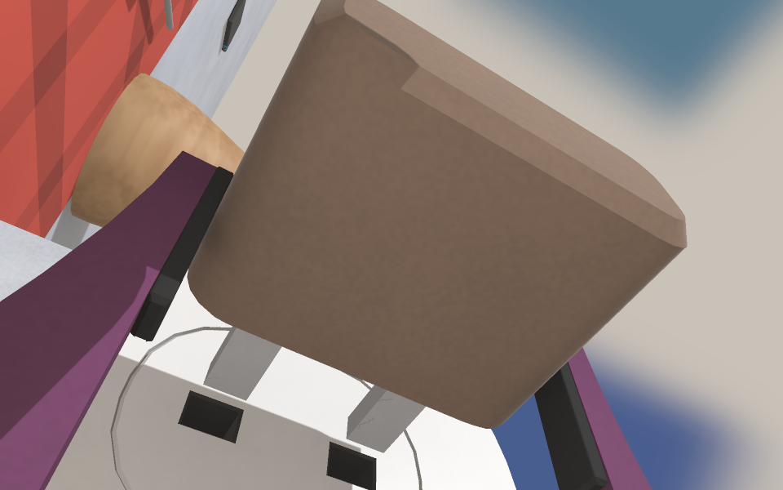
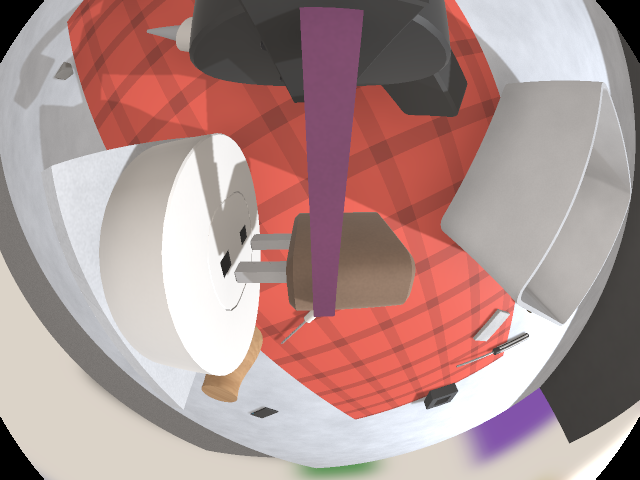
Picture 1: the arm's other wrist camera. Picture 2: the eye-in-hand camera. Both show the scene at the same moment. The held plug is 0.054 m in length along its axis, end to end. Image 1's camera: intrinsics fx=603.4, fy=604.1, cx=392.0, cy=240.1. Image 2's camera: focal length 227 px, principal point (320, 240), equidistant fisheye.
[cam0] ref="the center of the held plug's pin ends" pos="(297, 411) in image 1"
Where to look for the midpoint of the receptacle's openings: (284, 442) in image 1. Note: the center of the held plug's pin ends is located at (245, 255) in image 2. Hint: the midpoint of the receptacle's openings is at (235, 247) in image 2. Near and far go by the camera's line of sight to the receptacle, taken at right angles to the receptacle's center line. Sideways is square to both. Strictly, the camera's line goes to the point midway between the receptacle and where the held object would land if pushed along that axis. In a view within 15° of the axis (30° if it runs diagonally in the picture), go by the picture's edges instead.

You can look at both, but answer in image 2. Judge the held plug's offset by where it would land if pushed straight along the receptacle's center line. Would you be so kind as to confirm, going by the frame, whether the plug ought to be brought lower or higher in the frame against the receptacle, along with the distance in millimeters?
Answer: Higher, 2.8 mm

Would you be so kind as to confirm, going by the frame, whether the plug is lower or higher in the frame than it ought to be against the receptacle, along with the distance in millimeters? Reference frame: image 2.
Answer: Lower, 2.8 mm

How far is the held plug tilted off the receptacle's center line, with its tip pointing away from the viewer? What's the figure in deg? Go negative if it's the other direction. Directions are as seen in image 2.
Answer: 0

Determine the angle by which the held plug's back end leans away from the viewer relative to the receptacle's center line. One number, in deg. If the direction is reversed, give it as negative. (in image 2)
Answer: 0

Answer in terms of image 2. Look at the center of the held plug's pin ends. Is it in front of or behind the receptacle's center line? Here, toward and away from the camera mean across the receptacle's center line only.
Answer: Behind

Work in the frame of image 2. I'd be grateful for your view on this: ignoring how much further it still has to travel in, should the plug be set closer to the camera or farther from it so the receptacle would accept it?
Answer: closer

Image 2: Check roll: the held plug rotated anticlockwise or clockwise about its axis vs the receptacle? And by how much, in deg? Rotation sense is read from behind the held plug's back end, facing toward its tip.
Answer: 1 degree clockwise

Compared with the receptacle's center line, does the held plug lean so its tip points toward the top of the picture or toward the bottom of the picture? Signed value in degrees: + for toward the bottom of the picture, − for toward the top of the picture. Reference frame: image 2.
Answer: 0
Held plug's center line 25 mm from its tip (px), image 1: (384, 295)
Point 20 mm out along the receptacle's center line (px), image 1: (351, 354)
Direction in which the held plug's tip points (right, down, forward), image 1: [-0.51, 0.72, 0.48]
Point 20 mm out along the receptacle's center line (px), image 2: (290, 246)
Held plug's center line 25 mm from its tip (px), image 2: (314, 254)
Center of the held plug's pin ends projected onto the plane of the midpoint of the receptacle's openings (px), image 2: (237, 255)
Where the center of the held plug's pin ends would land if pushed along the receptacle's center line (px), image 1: (288, 424)
